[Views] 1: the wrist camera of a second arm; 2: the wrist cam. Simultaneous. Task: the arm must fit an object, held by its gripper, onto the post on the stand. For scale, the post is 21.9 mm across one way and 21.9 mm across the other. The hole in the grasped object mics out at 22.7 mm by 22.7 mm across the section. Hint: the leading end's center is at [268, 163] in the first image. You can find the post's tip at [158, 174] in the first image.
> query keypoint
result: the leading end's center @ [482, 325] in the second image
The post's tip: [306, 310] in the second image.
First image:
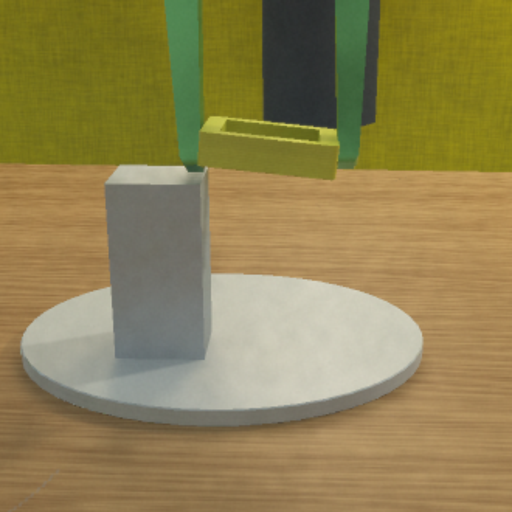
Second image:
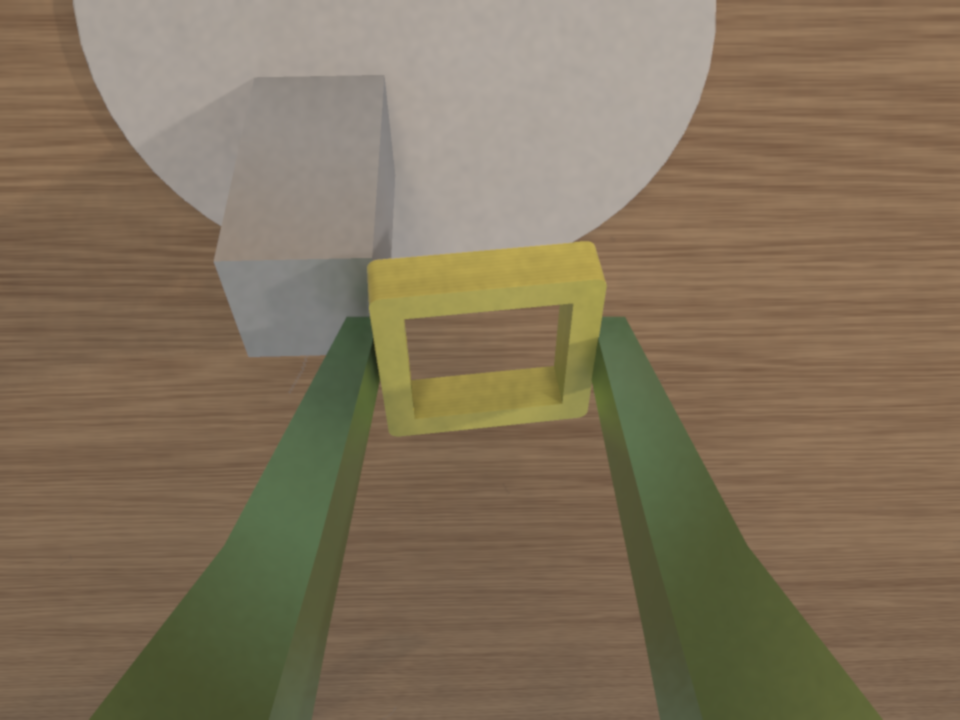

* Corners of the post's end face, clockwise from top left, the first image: [119, 165], [208, 166], [200, 184], [104, 183]
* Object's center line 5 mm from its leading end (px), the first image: [270, 141]
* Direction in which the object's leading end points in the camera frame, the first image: [-0.10, 0.92, 0.38]
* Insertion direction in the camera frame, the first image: [-0.01, 0.91, 0.41]
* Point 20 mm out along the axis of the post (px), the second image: [291, 424]
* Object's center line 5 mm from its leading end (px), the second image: [486, 351]
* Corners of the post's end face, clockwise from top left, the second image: [213, 261], [372, 257], [386, 353], [248, 357]
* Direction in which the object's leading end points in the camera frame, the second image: [-0.12, -0.77, 0.63]
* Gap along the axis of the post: 3.2 mm
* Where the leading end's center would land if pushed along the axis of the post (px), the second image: [482, 309]
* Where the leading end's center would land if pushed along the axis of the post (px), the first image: [268, 176]

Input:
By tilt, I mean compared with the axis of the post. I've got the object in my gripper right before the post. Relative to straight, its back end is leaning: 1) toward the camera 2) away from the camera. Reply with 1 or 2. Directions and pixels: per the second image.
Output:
1

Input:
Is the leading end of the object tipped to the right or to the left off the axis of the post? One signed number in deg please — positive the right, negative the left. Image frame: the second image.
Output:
-5

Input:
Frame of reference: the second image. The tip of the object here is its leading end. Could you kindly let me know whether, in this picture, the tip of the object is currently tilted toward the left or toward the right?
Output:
The tip is tilted toward the left.

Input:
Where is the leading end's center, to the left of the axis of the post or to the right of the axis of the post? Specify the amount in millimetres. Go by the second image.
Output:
Right, 26.1 mm

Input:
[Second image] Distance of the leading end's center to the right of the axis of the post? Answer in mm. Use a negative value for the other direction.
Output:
26.1
